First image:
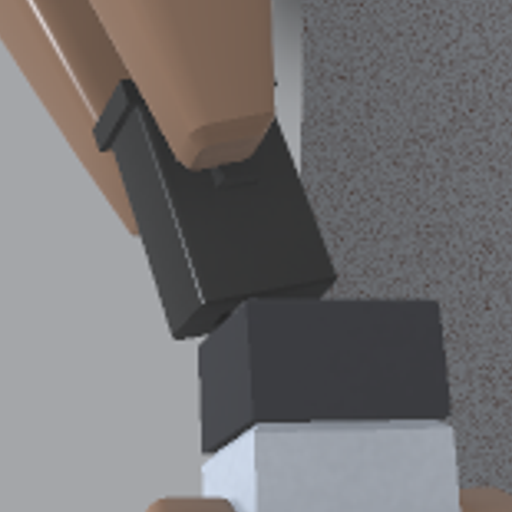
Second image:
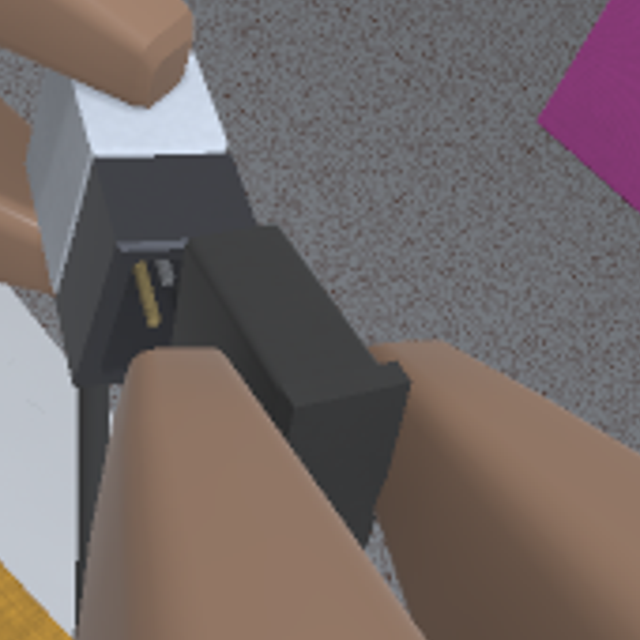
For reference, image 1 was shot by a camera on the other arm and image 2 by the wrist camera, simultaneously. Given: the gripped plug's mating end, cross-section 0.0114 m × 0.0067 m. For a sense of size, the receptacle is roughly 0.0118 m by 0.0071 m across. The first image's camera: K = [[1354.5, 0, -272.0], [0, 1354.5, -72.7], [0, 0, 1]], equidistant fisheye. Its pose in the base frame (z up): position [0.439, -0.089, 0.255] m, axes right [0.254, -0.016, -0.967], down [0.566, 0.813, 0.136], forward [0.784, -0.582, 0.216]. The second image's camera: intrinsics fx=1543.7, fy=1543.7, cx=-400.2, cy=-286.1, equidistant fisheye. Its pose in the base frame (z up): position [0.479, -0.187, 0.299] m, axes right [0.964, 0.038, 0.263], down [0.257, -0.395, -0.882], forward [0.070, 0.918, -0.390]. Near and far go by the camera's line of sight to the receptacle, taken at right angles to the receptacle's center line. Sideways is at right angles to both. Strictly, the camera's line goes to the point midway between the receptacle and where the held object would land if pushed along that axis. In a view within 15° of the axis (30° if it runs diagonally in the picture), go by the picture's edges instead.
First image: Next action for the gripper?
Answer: Tilt the gripped plug's tail end 14° right, pivoting on its tip. Twist it 4° clockwise, as seen from its tail end. Shift the gripped plug 4.2 mm right and 1.1 mm to the near side. Then slide it straight in.
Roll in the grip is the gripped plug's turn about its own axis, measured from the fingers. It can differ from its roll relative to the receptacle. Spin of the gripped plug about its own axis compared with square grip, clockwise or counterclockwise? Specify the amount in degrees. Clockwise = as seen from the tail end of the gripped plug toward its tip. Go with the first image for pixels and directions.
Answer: 8° counterclockwise
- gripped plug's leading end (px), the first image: [256, 311]
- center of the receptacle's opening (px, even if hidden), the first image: [316, 321]
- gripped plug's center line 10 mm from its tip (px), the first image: [214, 191]
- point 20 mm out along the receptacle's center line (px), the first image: [288, 71]
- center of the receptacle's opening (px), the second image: [165, 318]
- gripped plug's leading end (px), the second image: [222, 300]
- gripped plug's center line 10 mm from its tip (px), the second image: [279, 392]
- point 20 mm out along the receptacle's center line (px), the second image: [230, 568]
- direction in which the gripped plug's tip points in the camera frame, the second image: [-0.02, -0.25, 0.97]
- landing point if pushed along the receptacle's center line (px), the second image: [216, 282]
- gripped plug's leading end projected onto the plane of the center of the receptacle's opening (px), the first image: [258, 332]
